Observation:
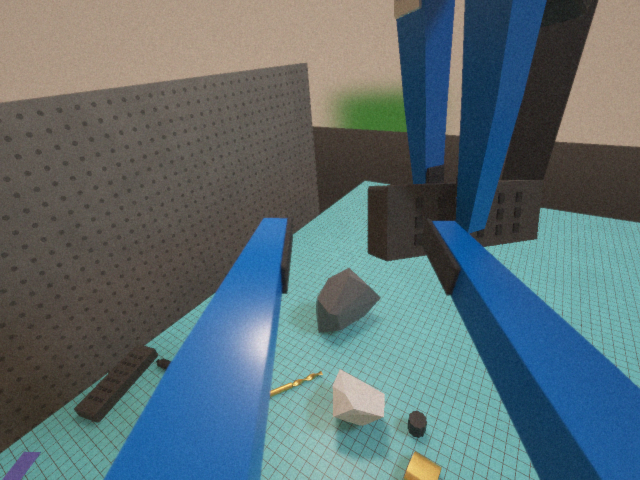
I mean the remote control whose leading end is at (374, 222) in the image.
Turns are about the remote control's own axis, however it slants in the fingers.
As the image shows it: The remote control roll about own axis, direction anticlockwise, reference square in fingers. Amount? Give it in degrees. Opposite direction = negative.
10

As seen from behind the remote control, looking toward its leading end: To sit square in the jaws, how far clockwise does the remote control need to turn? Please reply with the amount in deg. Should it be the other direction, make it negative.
-10

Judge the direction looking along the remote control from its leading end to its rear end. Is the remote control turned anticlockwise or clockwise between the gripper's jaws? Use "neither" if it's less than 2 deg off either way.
Anticlockwise

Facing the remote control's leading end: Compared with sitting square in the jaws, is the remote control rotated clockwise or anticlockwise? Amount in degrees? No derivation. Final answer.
10 deg anticlockwise
